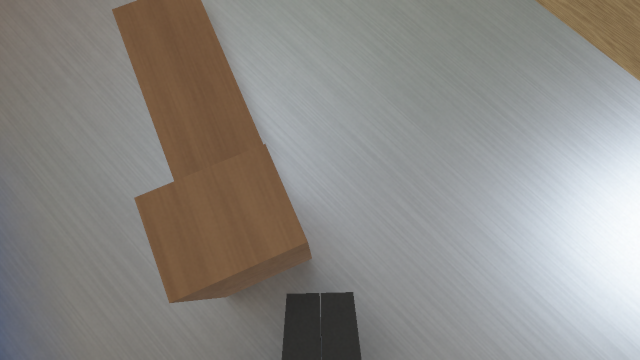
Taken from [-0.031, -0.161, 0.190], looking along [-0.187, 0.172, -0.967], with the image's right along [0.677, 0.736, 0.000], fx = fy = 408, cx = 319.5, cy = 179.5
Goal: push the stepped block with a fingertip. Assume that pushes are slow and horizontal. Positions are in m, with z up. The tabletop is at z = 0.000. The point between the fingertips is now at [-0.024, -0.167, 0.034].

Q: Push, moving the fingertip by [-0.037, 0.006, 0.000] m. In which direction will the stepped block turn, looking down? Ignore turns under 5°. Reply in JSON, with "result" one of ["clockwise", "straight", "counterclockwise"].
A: {"result": "straight"}

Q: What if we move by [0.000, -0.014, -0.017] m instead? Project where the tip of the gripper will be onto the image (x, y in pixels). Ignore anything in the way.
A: [294, 335]

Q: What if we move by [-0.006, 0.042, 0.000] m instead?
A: [390, 223]

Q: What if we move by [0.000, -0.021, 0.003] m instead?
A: [276, 356]

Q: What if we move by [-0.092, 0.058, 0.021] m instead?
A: [268, 20]

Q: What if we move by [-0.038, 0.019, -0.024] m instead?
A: [292, 214]
